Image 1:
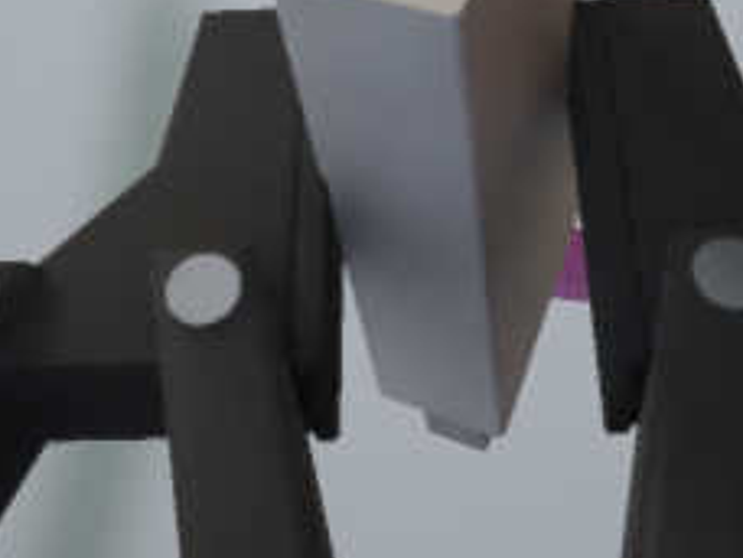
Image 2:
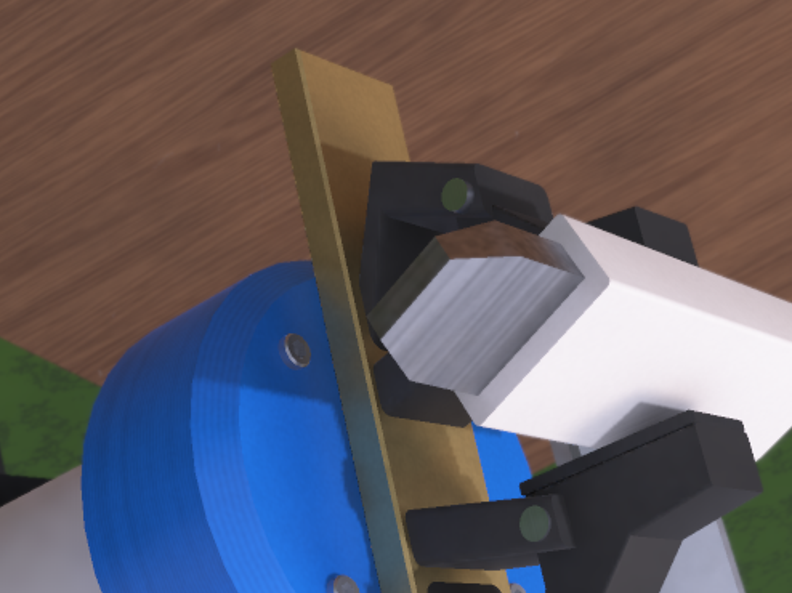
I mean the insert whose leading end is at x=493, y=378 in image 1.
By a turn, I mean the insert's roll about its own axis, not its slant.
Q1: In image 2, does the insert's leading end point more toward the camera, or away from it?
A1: Toward
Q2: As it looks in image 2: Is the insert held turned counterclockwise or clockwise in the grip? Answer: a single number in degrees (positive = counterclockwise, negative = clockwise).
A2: 22
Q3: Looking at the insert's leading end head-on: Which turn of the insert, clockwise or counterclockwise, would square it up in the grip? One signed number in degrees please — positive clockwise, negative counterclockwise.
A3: 22
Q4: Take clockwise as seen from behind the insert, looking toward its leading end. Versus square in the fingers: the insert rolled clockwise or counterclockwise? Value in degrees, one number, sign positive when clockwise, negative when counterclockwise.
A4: 22
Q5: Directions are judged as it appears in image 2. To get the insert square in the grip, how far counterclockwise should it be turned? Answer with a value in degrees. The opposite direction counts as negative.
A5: -22
